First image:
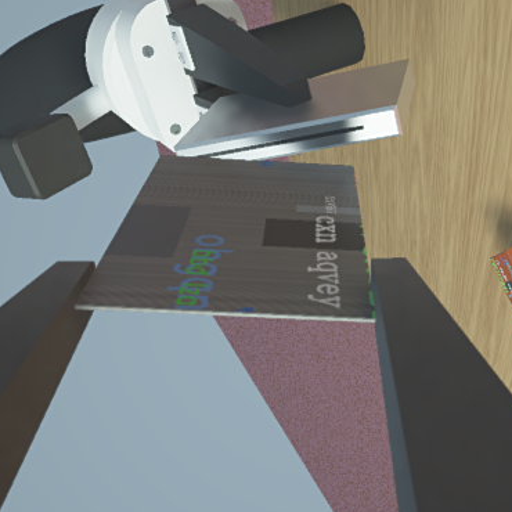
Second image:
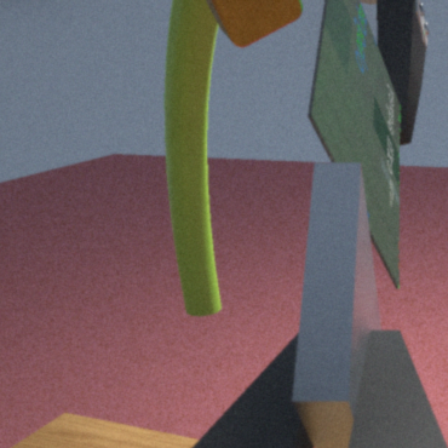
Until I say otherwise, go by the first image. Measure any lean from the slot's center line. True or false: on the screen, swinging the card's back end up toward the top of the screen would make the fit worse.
True

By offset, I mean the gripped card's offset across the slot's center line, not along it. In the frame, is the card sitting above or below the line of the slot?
Below

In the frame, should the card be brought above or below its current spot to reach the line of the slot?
Above

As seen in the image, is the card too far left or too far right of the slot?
Too far left

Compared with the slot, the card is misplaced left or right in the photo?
Left

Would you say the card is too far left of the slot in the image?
Yes

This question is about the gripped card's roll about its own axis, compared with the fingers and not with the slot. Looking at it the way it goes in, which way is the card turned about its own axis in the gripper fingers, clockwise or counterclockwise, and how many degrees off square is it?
4° clockwise

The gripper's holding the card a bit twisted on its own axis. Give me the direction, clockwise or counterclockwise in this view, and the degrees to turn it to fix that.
Counterclockwise, 4°

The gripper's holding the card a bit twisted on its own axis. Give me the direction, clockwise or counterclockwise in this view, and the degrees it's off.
Clockwise, 4°

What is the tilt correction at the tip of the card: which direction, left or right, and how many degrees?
Right, 11°

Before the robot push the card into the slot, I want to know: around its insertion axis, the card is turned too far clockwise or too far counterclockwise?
Too far clockwise

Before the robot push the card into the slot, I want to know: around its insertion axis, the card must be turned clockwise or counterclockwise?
Counterclockwise
